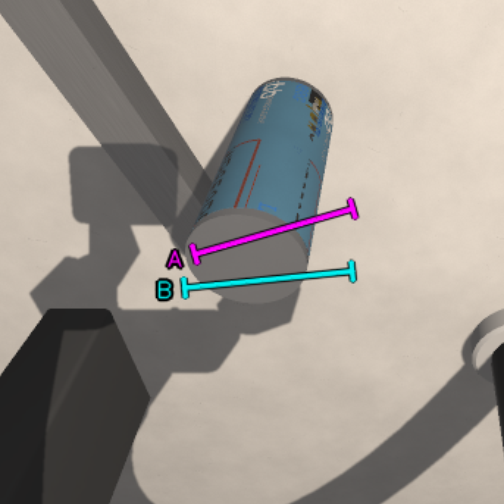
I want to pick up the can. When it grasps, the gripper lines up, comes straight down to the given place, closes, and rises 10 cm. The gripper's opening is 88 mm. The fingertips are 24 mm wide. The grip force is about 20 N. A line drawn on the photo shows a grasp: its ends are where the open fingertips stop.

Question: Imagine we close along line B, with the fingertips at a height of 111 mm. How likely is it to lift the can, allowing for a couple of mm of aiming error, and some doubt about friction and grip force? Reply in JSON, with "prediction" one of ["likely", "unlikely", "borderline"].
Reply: {"prediction": "unlikely"}
